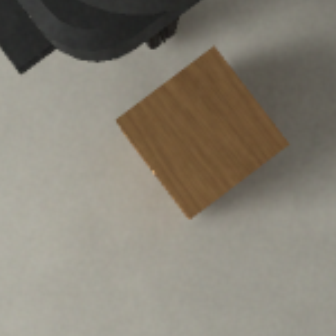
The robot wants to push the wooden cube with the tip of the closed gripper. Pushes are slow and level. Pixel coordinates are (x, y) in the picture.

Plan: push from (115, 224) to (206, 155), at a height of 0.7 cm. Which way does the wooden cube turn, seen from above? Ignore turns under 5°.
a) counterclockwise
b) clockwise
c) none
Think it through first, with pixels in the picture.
In the picture, it goes mostly right.
The center of mass is at (200, 138). Projected to the push's height, it's at (199, 142).
The push's line passes below the center of mass.
Pushing right, below the center of mass, turns it counterclockwise.
Answer: a
